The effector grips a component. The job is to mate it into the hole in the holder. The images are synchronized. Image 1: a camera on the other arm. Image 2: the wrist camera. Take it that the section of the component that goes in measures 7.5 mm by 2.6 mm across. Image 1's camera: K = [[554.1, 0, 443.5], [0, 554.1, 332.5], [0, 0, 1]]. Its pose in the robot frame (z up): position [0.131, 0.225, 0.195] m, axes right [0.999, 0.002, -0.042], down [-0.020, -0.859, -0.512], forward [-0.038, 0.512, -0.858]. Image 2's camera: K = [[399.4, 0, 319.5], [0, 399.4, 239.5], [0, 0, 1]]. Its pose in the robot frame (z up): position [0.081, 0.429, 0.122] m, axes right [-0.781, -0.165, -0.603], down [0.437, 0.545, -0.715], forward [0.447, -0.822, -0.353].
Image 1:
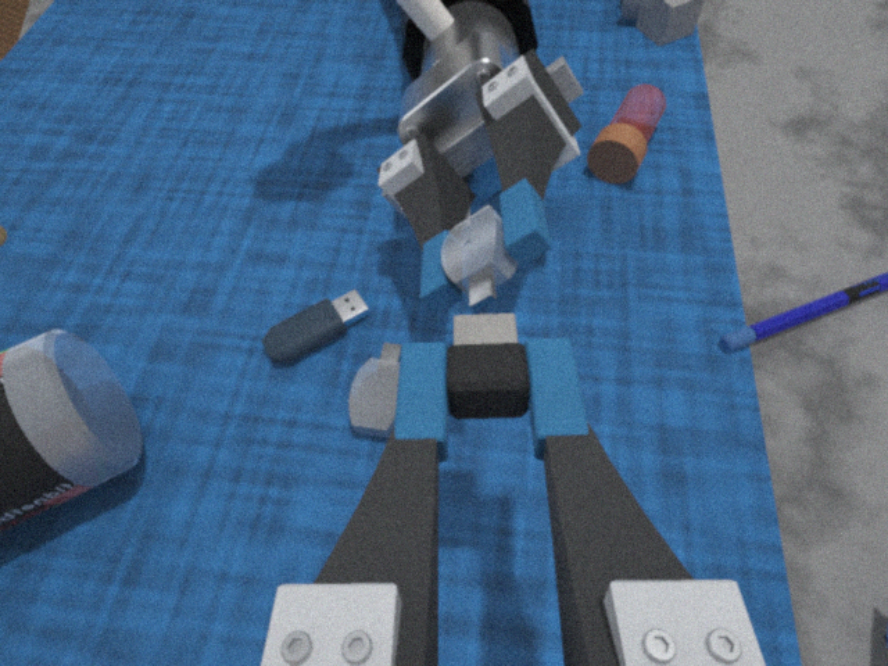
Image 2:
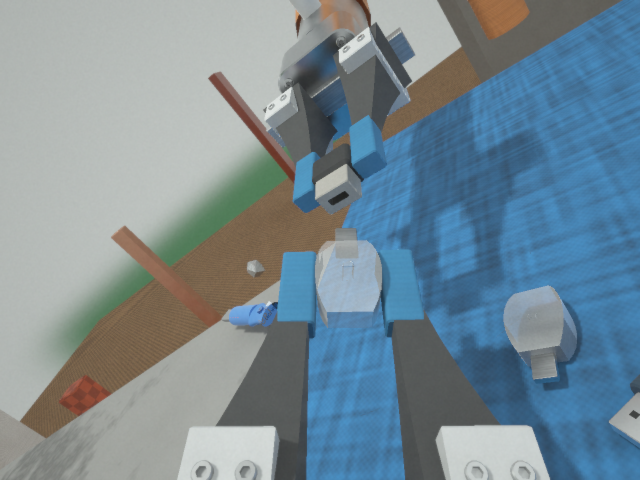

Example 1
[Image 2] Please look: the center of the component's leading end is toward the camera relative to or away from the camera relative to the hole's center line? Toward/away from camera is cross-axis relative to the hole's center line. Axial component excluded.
away

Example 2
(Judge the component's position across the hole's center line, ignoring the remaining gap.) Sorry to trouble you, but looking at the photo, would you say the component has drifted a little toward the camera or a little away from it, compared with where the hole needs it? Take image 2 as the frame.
away

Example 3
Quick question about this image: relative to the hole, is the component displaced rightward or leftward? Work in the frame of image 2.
It's displaced rightward.

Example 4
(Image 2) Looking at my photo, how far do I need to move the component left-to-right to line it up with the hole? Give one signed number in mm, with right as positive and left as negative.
-2.2 mm

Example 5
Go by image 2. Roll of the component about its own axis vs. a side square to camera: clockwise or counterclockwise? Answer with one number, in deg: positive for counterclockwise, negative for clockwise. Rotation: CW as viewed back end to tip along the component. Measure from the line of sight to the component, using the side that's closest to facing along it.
-2

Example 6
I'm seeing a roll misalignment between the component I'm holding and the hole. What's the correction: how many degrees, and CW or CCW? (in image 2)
35° CCW
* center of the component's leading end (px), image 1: (482, 303)
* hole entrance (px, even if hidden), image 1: (484, 328)
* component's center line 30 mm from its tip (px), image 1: (479, 238)
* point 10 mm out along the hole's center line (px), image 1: (482, 301)
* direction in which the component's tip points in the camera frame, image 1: [-0.01, 0.71, -0.70]
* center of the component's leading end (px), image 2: (345, 230)
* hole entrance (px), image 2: (338, 198)
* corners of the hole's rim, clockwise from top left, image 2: (327, 200), (344, 190), (349, 195), (332, 205)
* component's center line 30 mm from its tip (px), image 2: (348, 298)
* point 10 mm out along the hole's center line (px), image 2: (339, 216)
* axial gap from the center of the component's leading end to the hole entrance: 13.8 mm
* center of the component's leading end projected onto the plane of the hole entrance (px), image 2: (344, 205)
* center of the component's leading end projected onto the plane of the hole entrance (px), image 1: (484, 339)
